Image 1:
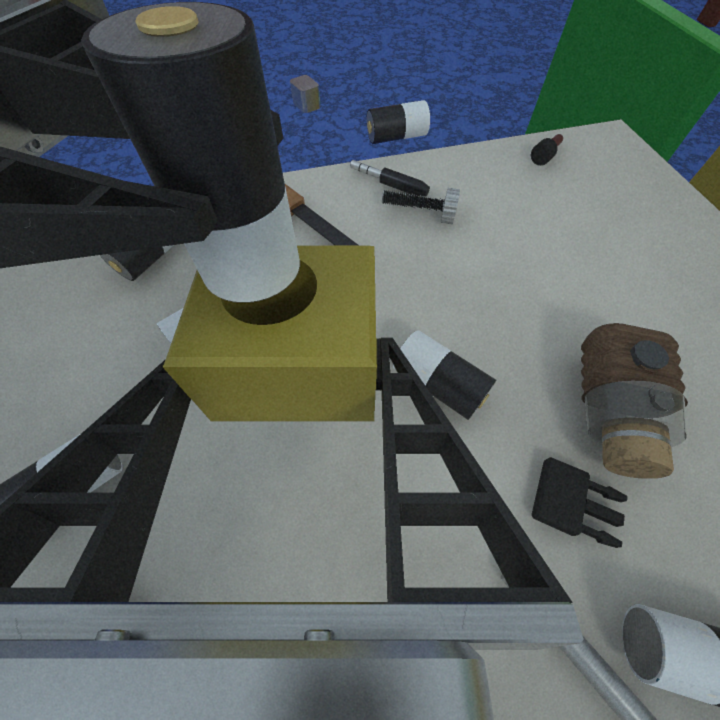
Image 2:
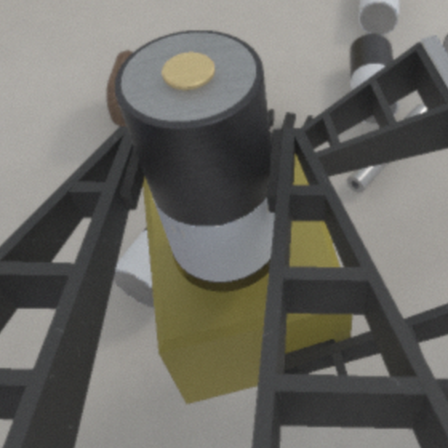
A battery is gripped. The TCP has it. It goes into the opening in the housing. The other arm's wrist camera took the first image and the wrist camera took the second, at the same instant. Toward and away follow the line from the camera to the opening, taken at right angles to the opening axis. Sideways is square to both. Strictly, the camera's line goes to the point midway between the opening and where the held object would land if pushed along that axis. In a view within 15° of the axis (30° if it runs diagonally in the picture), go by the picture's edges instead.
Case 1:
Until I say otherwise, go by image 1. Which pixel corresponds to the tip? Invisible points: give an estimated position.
[251, 266]

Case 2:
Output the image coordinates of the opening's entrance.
[269, 287]

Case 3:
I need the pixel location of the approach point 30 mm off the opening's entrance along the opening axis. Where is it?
[239, 191]

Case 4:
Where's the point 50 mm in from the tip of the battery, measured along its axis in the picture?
[169, 26]

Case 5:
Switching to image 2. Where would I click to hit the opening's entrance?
[227, 243]

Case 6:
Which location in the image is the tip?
[225, 234]

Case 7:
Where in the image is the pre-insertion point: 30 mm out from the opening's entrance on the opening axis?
[209, 166]

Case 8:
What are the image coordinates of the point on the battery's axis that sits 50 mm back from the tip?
[189, 73]

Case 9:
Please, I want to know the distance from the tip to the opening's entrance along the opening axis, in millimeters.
8 mm

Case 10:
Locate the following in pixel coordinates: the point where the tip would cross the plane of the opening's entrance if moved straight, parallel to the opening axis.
[230, 252]

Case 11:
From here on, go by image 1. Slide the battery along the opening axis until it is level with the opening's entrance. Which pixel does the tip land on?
[259, 287]

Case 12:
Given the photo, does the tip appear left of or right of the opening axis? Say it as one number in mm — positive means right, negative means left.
-3
